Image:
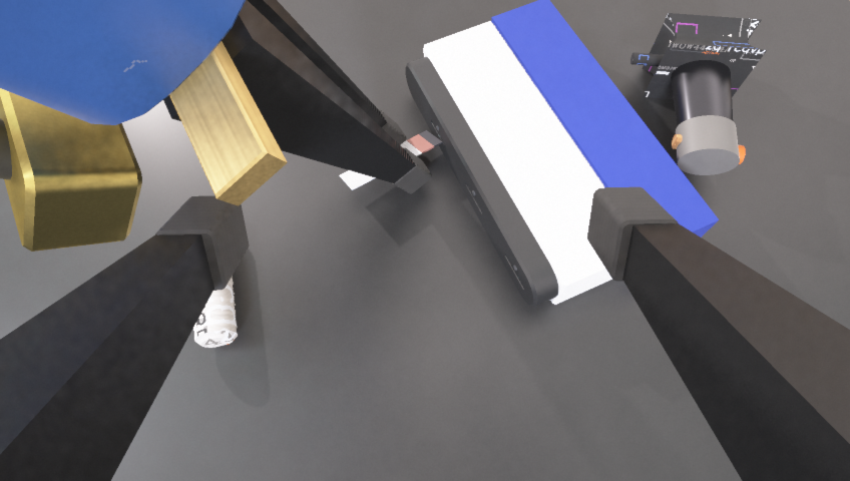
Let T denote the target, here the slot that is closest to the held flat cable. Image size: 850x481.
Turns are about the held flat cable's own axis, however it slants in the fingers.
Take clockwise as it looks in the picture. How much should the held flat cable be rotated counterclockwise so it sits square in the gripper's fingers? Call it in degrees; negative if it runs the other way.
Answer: -24
